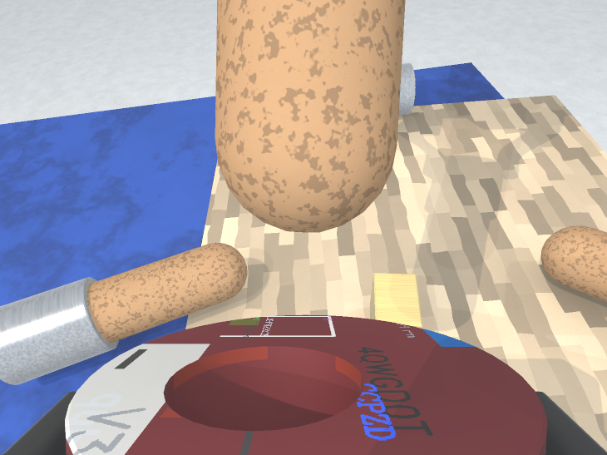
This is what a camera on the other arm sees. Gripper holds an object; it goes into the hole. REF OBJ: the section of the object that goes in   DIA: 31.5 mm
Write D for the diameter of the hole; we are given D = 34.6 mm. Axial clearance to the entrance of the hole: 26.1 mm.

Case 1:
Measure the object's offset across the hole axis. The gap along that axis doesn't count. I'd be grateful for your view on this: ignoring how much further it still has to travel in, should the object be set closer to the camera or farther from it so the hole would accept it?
closer

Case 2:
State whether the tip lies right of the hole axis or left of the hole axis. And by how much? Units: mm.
6.6 mm right

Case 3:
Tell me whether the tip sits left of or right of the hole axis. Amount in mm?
6.6 mm right

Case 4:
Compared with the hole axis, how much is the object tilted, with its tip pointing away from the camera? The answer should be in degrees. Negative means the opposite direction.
+1

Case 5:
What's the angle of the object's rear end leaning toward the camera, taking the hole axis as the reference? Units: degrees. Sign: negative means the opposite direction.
+1

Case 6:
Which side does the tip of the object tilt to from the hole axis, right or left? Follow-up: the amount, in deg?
2 deg left

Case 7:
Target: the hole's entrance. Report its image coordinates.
(266, 377)

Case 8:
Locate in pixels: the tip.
(302, 231)

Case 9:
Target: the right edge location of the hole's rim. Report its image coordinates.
(361, 375)

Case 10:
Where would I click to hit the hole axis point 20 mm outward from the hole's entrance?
(265, 267)

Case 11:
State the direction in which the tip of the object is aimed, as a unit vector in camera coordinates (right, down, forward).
[-0.04, 1.00, 0.09]

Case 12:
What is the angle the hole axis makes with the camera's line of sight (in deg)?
67

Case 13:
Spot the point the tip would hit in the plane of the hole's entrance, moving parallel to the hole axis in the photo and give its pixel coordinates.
(302, 372)

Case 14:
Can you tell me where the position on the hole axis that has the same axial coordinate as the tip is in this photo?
(265, 231)
